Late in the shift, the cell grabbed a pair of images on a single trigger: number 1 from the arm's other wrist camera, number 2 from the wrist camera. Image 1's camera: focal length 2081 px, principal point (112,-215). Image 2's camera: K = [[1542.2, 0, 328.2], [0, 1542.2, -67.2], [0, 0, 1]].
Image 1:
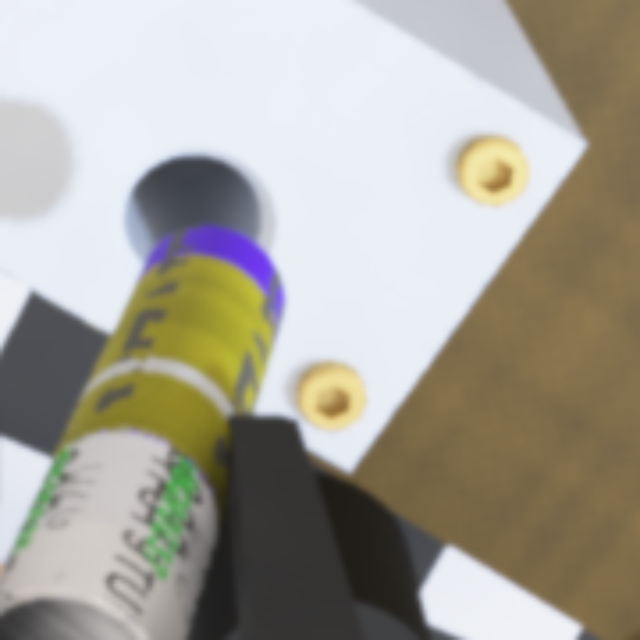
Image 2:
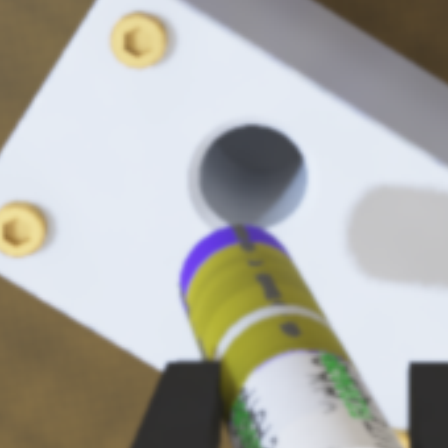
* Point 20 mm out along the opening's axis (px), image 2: (243,249)
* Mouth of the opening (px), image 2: (253,180)
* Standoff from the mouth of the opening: 18.5 mm
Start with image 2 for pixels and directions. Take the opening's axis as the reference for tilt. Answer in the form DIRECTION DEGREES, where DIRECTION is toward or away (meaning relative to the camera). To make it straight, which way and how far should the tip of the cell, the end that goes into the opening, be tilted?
toward 2
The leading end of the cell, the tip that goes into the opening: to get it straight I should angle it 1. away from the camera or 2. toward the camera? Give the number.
2
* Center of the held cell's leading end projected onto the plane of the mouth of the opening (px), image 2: (246,212)
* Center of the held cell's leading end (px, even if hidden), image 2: (236,279)
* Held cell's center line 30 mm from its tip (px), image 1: (122,528)
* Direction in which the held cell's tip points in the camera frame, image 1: [0.22, -0.22, 0.95]
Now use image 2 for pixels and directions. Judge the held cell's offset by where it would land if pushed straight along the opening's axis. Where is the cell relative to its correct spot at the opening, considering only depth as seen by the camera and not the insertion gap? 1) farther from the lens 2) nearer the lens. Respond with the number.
1
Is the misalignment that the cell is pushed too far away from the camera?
Yes
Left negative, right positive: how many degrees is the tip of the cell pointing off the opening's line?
-12°
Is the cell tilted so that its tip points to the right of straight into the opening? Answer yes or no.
no
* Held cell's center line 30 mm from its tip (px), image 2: (307,430)
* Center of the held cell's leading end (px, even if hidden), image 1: (213,292)
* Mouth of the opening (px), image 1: (193,225)
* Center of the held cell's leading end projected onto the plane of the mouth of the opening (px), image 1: (202,185)
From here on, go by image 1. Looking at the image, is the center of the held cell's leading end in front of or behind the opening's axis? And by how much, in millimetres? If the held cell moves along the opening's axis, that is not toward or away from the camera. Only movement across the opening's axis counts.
In front, 3.3 mm
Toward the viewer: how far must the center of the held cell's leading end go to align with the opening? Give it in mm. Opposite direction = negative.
-3.3
